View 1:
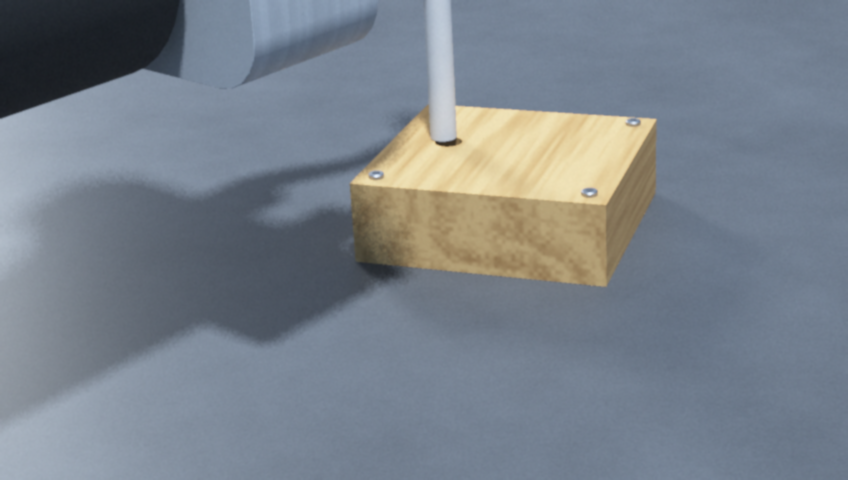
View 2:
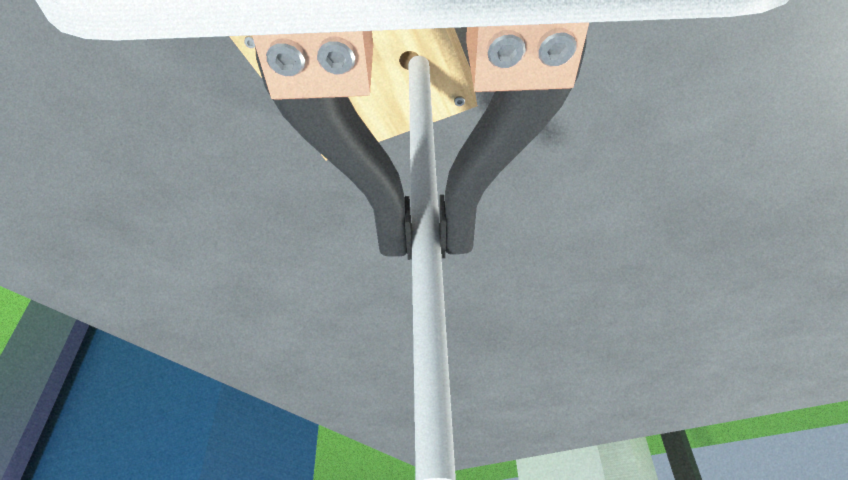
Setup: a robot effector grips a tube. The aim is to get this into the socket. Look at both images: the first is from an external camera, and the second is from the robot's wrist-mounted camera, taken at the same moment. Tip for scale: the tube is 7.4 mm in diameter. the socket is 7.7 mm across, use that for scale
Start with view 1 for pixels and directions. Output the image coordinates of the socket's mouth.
[448, 141]
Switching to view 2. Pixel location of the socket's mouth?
[409, 60]
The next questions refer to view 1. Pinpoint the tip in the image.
[443, 136]
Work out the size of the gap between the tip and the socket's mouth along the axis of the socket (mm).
0.3 mm
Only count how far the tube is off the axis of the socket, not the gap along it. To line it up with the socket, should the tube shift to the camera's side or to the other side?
the camera's side
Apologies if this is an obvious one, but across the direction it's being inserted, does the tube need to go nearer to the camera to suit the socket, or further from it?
nearer
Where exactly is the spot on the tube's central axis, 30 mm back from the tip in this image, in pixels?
[438, 33]
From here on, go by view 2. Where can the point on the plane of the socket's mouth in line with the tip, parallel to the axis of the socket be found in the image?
[418, 64]
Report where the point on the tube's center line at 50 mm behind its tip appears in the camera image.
[422, 158]
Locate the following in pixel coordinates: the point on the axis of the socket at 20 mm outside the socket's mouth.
[410, 93]
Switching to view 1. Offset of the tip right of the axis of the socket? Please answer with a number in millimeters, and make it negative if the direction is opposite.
-1.3
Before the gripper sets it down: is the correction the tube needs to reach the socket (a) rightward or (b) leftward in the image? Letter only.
a
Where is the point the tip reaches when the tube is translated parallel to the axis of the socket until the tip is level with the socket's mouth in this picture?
[443, 137]
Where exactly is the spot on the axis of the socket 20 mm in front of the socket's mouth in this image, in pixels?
[445, 73]
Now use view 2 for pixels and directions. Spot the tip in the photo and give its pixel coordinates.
[418, 65]
